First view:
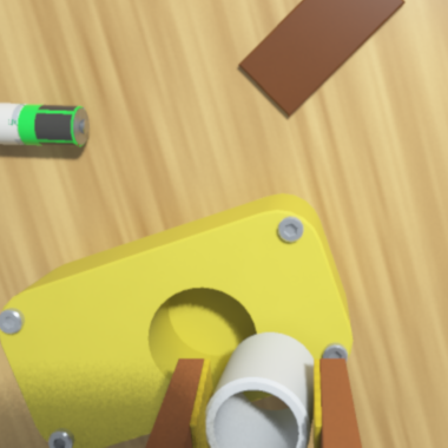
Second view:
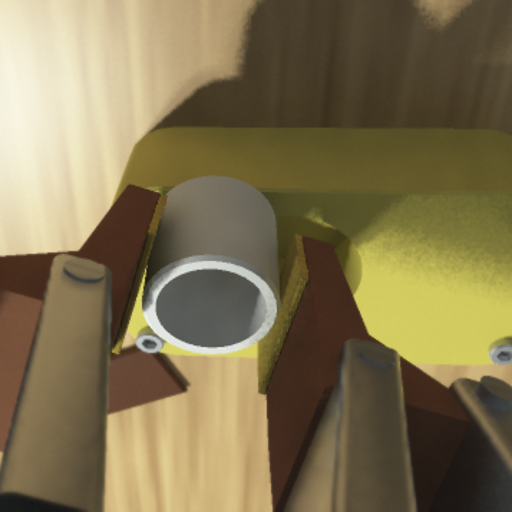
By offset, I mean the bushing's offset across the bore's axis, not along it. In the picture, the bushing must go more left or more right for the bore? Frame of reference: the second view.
More right
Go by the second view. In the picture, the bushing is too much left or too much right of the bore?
Too much left
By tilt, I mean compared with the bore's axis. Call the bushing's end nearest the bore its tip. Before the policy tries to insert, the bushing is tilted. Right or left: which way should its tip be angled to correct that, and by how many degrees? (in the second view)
Right, 5 degrees
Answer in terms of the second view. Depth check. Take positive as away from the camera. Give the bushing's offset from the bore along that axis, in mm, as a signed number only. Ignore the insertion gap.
-11
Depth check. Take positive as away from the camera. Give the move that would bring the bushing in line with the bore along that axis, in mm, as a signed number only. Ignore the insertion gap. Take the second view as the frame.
+11
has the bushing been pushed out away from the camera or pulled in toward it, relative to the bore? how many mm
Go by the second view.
pulled in toward the camera, 11 mm
